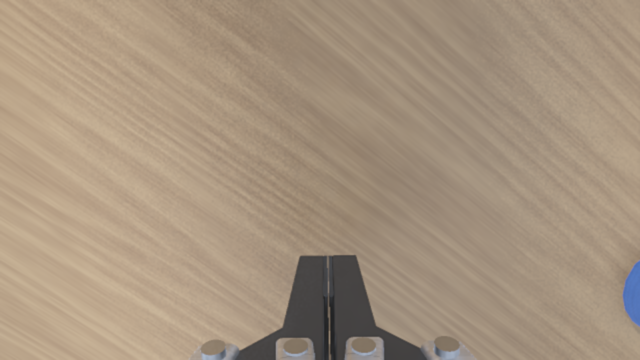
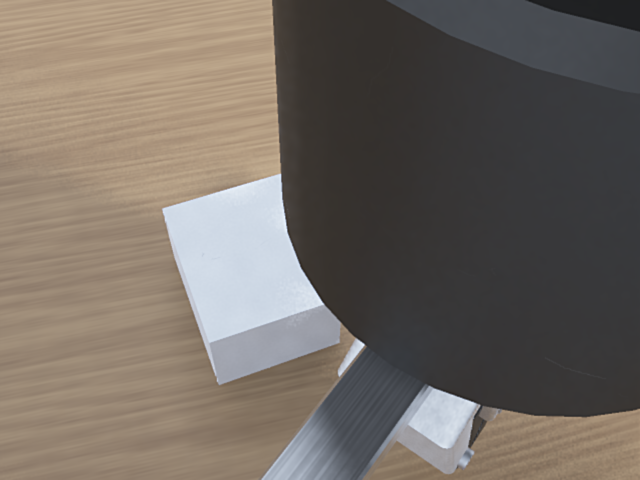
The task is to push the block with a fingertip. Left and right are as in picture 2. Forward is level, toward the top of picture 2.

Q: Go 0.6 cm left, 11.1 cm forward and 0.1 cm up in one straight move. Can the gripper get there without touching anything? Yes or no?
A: Yes
